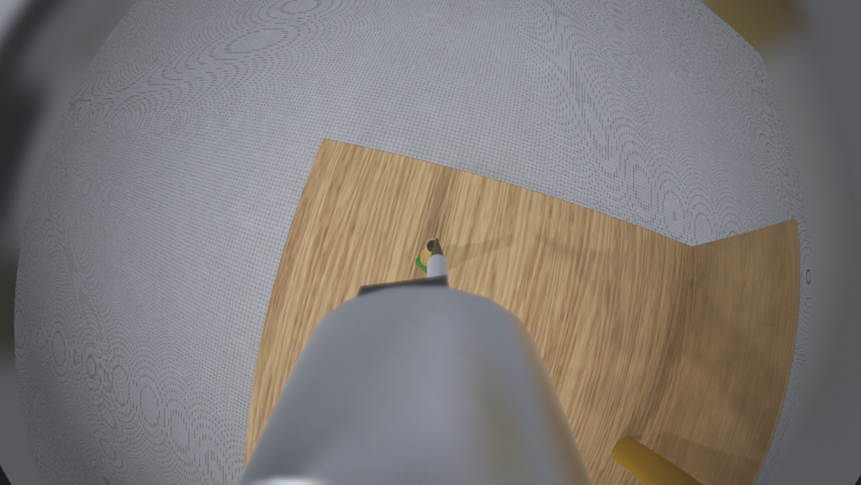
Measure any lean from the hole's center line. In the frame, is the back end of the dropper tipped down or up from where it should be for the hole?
down
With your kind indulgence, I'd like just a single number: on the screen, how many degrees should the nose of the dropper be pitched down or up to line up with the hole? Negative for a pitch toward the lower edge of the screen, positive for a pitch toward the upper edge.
-31°
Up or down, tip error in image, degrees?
Up 31°
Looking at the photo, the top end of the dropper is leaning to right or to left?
left
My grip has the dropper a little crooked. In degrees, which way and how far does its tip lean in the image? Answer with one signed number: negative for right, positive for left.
-3°
